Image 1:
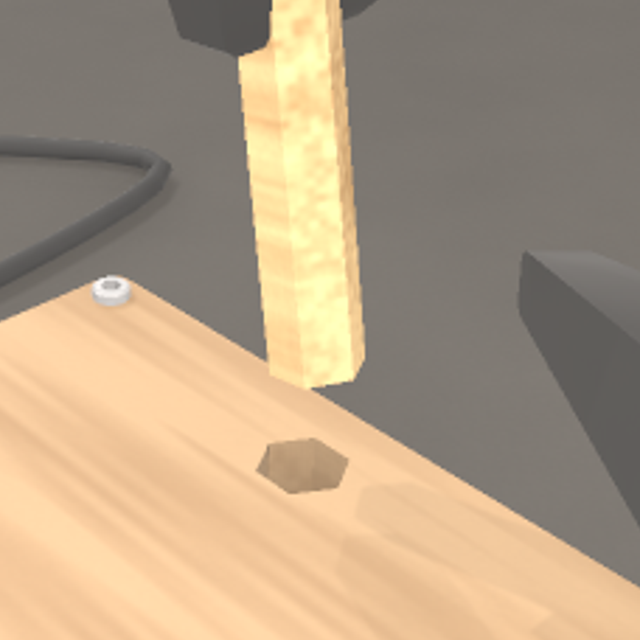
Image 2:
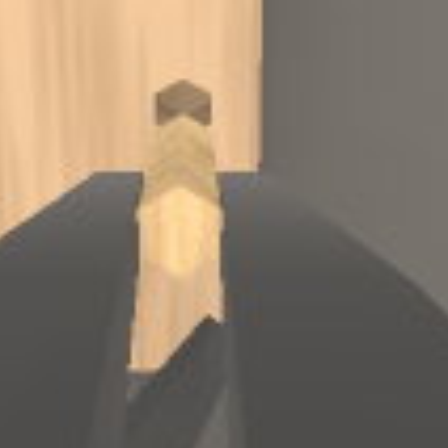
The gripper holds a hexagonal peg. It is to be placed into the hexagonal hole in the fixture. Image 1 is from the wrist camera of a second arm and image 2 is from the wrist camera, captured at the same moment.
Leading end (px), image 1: (317,366)
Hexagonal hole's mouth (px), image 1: (302,465)
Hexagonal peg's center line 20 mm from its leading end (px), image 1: (300,170)
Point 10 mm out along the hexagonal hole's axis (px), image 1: (306,384)
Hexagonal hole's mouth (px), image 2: (183,109)
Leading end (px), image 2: (182,146)
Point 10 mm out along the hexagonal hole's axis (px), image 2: (182,131)
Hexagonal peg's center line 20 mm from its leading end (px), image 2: (181,177)
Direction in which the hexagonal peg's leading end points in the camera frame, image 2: [0.00, -0.23, 0.97]
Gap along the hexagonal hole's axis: 13 mm
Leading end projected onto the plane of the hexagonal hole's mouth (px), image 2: (183,117)
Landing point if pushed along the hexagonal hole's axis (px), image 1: (312,471)

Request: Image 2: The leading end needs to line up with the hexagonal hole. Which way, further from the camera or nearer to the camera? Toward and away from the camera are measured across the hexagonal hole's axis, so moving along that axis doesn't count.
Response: Nearer

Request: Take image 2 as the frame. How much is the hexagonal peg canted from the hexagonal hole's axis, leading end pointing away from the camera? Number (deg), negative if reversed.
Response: 9

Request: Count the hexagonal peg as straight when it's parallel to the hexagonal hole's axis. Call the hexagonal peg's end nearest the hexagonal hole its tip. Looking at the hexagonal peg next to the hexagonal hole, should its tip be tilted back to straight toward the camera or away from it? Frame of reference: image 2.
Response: Its tip should be tilted back toward the camera.

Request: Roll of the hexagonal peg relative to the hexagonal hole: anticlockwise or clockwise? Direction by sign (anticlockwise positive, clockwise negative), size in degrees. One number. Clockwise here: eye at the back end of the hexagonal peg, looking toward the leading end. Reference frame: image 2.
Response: 0

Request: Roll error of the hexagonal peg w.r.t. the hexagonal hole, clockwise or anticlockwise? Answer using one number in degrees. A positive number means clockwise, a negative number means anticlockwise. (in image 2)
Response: 0

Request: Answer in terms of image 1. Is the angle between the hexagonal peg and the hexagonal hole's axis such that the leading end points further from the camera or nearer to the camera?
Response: Nearer

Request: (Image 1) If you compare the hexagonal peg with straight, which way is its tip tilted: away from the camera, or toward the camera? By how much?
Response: Toward the camera, 7 degrees

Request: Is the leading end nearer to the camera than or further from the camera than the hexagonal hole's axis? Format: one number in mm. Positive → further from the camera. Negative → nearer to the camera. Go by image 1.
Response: -1

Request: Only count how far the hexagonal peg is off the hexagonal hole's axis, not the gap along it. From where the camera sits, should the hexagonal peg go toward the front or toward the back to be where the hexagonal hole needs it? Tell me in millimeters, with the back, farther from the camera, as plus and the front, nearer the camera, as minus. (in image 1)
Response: +1 mm
